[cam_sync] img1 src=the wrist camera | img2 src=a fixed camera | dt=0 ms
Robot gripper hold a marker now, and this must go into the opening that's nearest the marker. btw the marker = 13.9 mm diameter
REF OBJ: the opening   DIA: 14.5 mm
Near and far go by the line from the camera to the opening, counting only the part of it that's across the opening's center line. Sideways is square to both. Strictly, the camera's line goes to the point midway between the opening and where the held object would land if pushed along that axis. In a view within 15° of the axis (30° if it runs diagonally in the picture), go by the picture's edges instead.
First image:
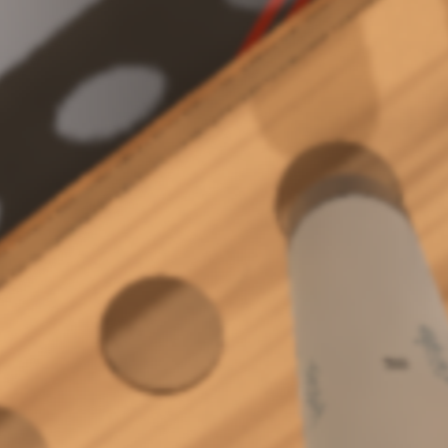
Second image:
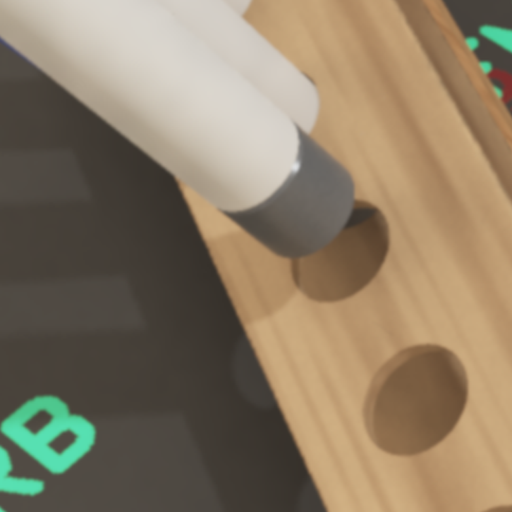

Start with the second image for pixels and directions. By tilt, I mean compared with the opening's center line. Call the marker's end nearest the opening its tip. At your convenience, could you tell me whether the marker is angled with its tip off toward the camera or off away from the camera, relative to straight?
Toward
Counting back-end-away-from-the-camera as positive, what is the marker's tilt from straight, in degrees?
3 degrees
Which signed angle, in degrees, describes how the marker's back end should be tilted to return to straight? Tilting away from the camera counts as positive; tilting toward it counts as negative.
-3°
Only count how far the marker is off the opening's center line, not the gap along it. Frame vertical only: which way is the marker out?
Toward the top
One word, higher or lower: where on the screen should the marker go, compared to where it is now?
lower
